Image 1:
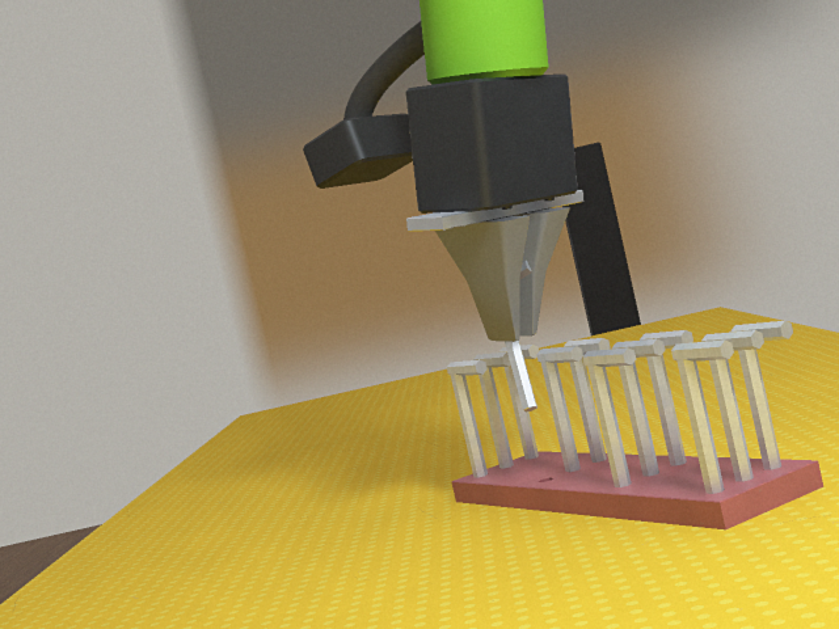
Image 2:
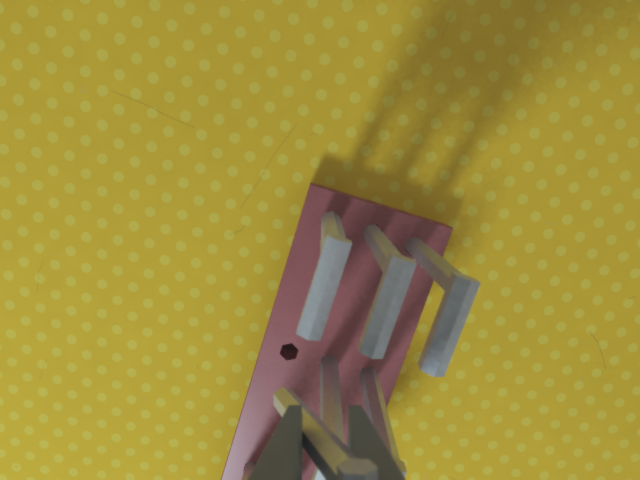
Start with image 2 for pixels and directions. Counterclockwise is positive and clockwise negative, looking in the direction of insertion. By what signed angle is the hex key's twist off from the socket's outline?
+17°
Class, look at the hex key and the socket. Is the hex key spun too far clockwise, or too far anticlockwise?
anticlockwise
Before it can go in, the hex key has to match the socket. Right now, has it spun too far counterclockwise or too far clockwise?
counterclockwise
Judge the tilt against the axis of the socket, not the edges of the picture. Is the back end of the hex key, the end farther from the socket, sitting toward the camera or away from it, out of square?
Toward the camera
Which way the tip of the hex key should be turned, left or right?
It should be turned to the right.
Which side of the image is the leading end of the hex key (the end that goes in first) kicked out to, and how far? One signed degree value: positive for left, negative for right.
14°
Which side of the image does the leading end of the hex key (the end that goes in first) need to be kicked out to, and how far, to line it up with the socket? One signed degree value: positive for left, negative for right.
-14°
